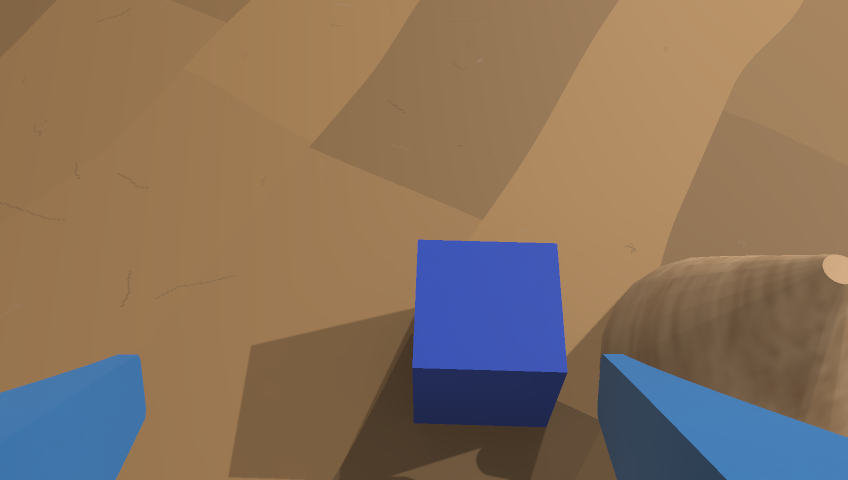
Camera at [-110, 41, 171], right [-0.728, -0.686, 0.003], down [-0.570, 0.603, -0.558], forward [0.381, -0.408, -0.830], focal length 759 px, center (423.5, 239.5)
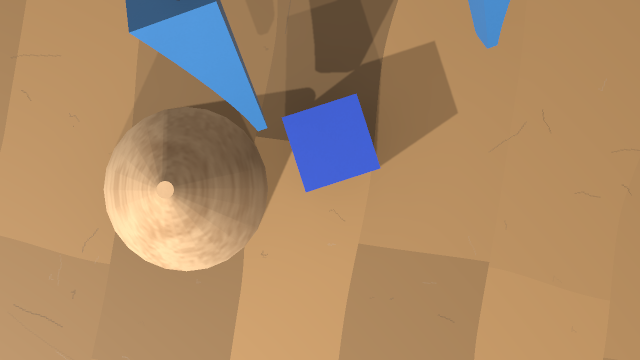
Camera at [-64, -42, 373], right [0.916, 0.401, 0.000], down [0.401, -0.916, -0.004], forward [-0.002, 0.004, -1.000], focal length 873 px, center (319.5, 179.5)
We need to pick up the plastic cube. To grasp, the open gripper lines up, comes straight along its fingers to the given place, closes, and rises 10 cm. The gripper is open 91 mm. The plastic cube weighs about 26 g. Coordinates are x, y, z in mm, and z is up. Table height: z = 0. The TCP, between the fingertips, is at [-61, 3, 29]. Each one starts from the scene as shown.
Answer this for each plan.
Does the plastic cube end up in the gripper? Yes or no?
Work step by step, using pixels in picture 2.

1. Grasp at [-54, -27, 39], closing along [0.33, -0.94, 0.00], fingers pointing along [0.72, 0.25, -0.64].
Open fingertips: [352, 275] and [370, 38]
Their height above the table: 39 mm
Way in: clear.
Between the pads: nothing. They close 4 mm to the side of it.
Answer: No

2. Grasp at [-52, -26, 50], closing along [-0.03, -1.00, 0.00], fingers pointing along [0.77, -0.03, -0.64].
Open fingertips: [314, 265] and [420, 44]
Their height above the table: 50 mm
Way in: clear.
Between the pads: nothing. They close 18 mm to the side of it.
Answer: No
